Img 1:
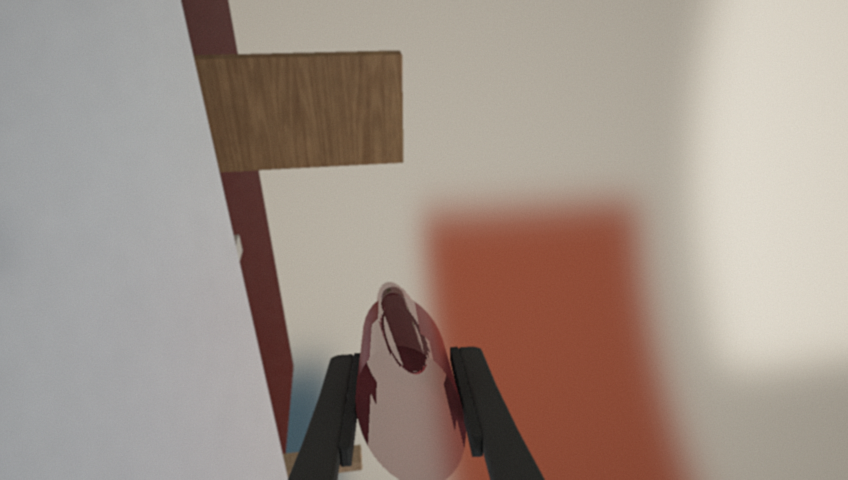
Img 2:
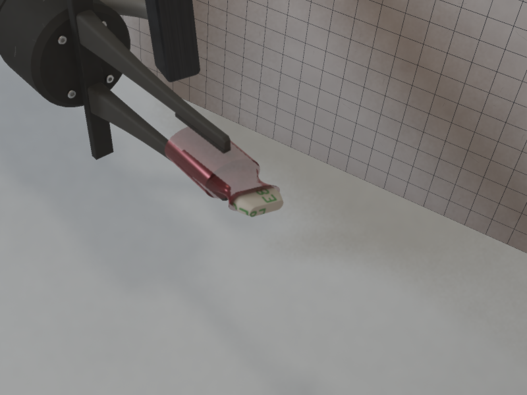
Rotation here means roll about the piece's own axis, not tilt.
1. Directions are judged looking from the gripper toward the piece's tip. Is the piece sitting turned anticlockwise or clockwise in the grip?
Anticlockwise
